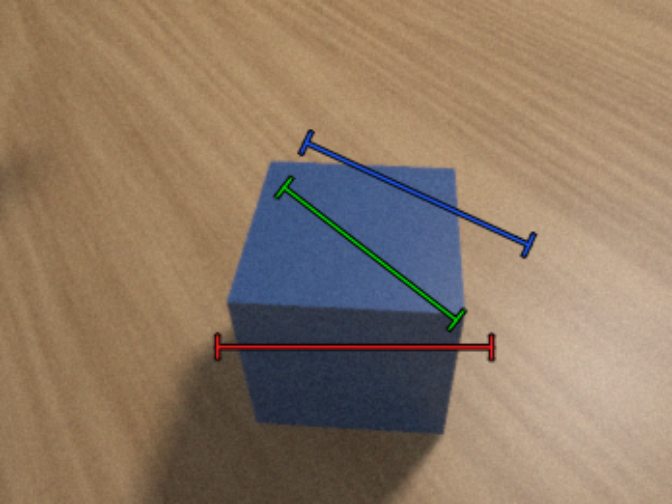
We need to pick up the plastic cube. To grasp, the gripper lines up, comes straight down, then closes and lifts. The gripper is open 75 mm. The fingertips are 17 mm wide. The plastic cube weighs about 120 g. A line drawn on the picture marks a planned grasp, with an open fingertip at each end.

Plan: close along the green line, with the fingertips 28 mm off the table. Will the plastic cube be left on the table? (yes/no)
yes
